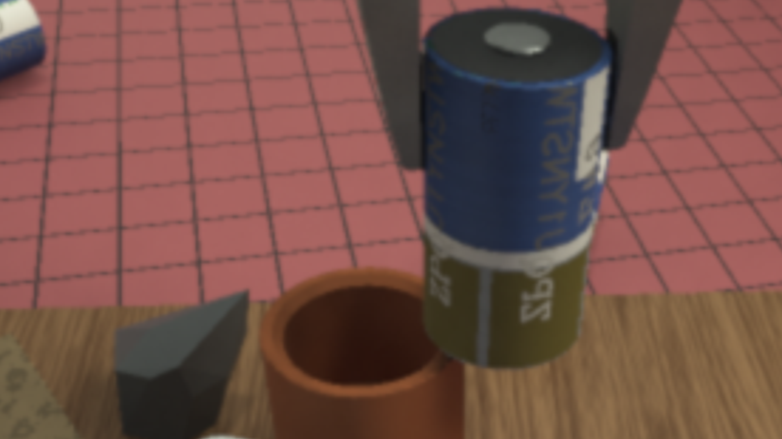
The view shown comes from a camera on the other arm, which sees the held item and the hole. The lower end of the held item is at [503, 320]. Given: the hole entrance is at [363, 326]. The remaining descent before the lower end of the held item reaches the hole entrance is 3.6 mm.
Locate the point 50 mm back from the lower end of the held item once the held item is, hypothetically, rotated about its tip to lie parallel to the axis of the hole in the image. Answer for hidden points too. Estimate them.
[509, 105]
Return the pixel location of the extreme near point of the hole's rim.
[360, 380]
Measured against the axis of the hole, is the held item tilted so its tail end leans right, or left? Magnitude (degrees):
right, 1 degree
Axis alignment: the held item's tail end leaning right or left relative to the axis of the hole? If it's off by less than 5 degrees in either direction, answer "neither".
neither
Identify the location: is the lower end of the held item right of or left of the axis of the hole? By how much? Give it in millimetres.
right, 29 mm
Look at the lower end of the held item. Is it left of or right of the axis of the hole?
right
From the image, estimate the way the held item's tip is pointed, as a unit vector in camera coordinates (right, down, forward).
[-0.09, 0.76, 0.65]
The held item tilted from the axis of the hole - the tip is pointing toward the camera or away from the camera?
toward
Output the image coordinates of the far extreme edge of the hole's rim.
[365, 278]
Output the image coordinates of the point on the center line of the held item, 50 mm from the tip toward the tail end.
[514, 101]
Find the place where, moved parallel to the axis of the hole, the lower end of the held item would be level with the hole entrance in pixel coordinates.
[502, 333]
